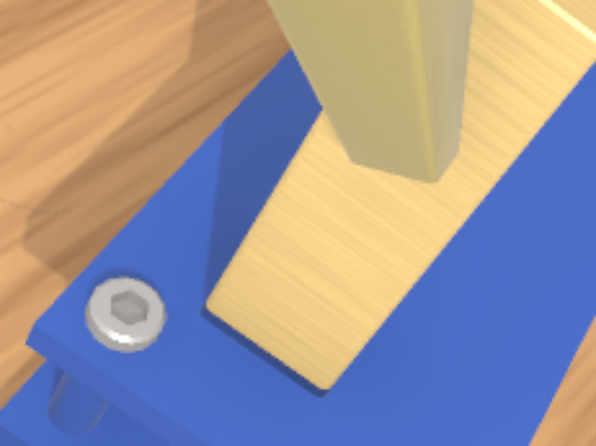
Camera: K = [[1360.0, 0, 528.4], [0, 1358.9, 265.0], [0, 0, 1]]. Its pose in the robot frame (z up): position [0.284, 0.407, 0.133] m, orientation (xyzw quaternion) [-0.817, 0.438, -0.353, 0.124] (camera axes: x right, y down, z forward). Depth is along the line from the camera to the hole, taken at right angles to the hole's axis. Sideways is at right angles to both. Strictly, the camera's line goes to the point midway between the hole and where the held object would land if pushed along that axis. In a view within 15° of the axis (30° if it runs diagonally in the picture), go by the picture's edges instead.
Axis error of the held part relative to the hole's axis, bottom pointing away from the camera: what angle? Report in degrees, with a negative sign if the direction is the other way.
0

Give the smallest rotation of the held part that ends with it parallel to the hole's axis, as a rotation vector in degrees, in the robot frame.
[0, 0, 0]

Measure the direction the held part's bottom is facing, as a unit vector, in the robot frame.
[-0.01, 0.00, -1.00]

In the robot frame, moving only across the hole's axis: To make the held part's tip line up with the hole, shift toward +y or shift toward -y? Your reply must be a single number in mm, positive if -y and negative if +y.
0.0

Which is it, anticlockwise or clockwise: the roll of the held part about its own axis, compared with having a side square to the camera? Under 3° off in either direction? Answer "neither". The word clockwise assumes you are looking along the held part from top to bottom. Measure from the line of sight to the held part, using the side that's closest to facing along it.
neither

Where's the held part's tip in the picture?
(300, 302)

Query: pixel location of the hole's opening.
(296, 307)

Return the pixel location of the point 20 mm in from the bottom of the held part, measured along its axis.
(382, 185)

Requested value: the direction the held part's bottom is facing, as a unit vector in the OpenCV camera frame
[-0.47, 0.52, 0.72]

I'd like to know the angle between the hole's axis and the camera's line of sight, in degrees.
37

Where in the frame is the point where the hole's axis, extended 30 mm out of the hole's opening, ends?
(426, 124)

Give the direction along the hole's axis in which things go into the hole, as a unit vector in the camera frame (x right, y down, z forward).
[-0.47, 0.51, 0.72]

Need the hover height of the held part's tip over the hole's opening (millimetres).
1.1

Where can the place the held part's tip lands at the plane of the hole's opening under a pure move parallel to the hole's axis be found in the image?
(296, 308)
